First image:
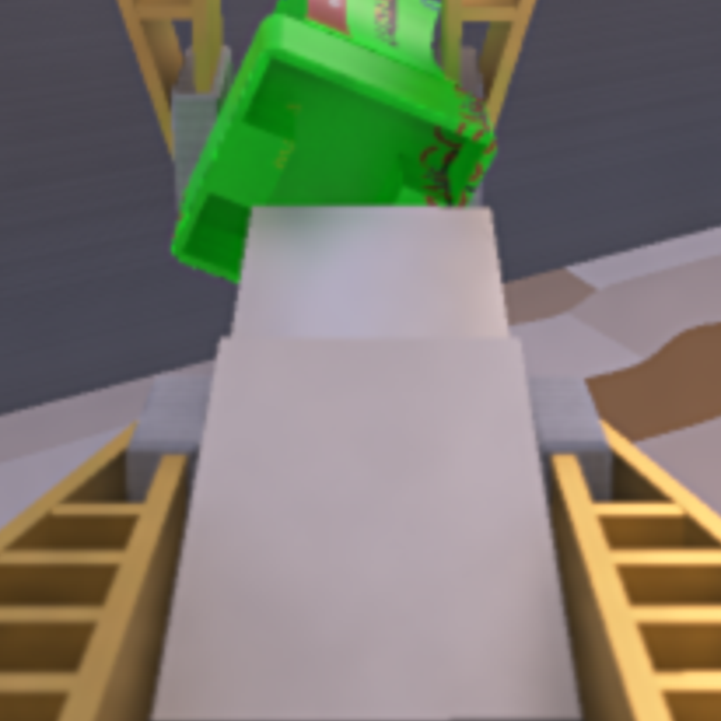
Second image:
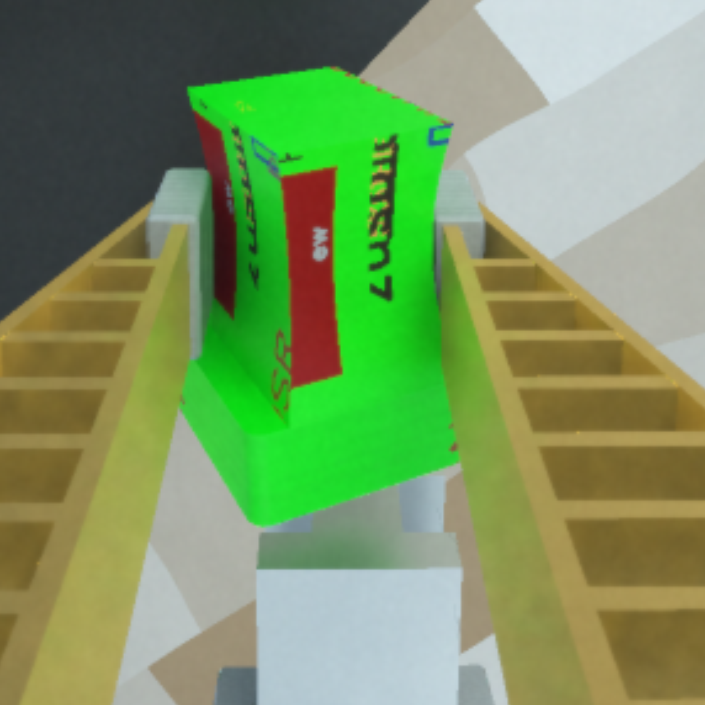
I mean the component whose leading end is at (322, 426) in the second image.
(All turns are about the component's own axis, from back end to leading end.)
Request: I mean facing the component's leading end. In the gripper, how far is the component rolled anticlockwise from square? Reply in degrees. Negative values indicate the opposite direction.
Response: -25

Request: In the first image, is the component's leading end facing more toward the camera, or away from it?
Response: Toward

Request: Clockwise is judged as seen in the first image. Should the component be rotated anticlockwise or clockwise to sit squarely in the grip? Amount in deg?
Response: 25° anticlockwise

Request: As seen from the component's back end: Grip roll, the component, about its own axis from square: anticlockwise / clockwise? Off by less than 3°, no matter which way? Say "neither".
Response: Anticlockwise

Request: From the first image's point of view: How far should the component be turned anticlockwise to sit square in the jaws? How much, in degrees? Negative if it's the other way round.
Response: 25

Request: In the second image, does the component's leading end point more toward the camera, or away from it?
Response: Away
